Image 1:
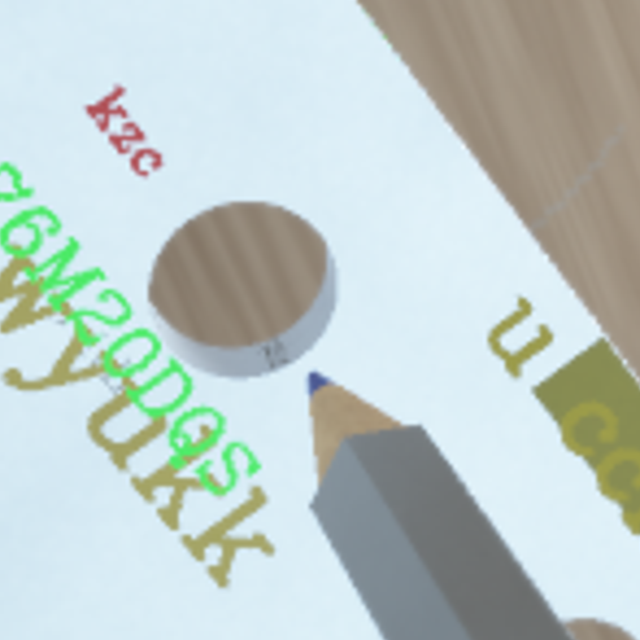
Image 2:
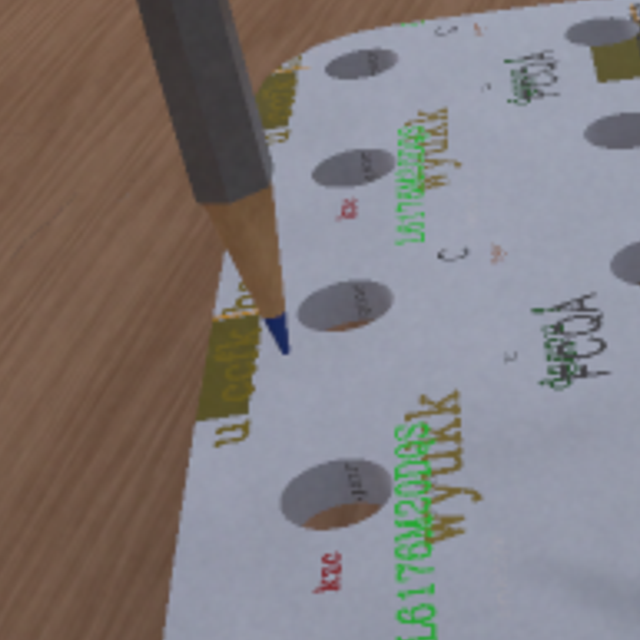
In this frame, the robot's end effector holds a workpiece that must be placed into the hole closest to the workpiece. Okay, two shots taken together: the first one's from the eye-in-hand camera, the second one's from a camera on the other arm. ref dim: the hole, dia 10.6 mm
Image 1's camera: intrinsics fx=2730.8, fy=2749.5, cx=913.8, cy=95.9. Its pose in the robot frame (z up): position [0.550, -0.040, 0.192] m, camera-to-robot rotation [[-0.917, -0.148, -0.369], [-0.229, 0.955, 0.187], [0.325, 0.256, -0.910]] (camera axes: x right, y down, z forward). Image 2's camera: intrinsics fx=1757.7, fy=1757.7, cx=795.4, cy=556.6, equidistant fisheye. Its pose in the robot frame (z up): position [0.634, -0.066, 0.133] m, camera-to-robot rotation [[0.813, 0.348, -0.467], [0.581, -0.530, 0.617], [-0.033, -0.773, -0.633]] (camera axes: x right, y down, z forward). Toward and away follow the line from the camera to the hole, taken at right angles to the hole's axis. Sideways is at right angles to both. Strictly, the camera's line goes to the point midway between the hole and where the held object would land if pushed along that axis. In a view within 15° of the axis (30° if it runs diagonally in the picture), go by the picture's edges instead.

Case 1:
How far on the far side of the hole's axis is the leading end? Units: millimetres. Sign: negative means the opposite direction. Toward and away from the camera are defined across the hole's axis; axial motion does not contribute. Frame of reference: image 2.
1.4
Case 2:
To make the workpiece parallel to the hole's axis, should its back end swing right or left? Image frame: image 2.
right
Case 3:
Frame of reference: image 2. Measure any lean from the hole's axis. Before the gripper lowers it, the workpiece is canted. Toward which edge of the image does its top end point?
Left
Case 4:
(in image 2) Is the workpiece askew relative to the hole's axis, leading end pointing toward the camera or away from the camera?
toward
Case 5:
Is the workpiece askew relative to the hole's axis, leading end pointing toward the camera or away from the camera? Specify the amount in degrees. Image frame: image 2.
toward, 3°
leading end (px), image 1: (313, 377)
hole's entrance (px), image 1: (244, 290)
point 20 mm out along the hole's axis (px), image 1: (285, 419)
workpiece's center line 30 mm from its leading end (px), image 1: (462, 613)
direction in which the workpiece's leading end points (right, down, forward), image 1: [-0.41, -0.24, 0.88]
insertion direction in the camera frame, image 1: [-0.33, -0.26, 0.91]
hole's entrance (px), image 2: (336, 493)
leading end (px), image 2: (285, 352)
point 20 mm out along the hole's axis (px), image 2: (293, 303)
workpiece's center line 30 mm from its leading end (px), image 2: (191, 31)
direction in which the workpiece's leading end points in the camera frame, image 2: [0.11, 0.78, 0.61]
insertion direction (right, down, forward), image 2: [0.03, 0.77, 0.63]
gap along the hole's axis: 14.7 mm
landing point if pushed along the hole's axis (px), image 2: (318, 488)
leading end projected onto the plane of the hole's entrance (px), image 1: (281, 287)
